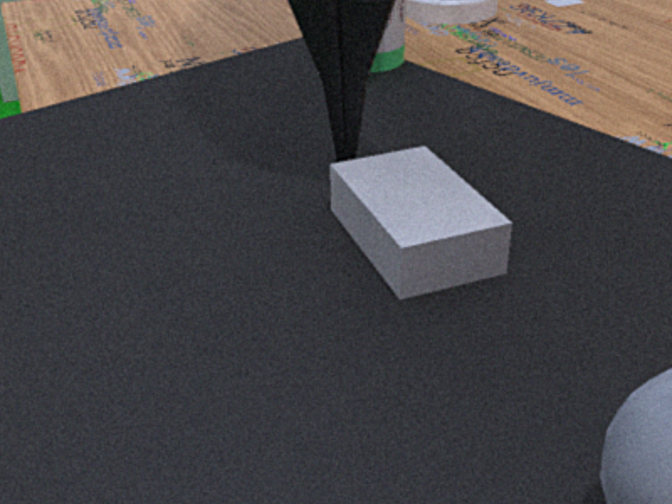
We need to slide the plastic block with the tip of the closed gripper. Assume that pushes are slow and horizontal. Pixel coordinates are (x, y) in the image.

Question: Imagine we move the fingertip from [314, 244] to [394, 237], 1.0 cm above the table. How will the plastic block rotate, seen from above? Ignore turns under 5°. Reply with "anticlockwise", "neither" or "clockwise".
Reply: anticlockwise
